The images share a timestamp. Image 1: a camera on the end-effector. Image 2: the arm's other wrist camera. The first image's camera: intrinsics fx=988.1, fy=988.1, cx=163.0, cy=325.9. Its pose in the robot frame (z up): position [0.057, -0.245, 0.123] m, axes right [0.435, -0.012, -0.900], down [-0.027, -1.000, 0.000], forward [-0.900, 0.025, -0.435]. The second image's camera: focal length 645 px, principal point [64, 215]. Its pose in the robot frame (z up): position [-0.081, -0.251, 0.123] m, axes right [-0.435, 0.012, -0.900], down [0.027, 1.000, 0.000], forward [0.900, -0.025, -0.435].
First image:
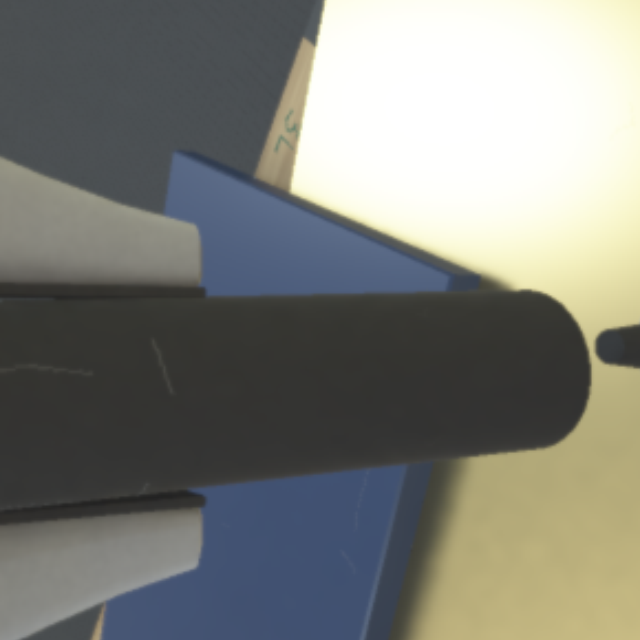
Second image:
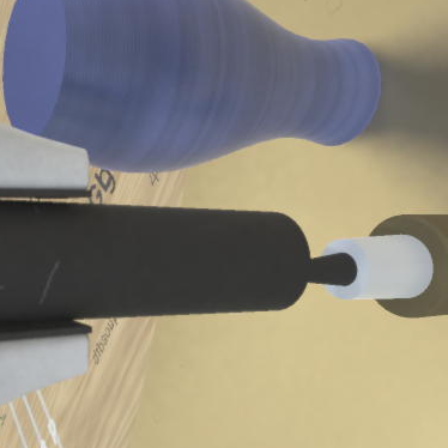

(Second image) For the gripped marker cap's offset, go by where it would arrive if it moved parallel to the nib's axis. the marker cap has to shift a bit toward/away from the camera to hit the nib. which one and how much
away, 2.6 mm
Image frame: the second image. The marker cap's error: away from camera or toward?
Toward the camera.
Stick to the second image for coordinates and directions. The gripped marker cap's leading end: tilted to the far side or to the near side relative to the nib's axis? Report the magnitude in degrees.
1° to the far side
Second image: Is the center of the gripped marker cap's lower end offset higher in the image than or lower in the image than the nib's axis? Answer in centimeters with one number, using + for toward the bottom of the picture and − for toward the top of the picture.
-0.17
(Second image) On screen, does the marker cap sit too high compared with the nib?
Yes
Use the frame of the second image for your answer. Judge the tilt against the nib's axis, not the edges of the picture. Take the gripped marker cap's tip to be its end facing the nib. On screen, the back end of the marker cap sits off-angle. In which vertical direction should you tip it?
Down
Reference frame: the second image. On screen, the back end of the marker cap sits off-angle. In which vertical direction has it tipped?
Up
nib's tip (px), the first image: [609, 346]
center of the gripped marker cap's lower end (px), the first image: [528, 369]
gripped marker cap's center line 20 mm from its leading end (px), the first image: [346, 381]
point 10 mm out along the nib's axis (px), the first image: [528, 347]
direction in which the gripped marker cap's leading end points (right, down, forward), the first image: [0.91, -0.03, 0.42]
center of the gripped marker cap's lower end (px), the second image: [273, 261]
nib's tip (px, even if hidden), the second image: [299, 271]
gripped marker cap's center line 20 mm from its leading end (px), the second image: [160, 260]
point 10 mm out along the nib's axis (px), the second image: [249, 274]
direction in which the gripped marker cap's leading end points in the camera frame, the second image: [0.89, 0.03, 0.45]
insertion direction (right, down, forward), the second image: [0.90, 0.00, 0.44]
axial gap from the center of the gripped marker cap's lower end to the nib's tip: 0.75 cm
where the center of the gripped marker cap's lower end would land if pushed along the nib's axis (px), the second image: [311, 259]
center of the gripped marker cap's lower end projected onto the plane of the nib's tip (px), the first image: [587, 367]
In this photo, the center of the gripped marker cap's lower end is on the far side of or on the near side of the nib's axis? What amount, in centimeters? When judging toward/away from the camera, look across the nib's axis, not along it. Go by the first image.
0.25 cm to the far side
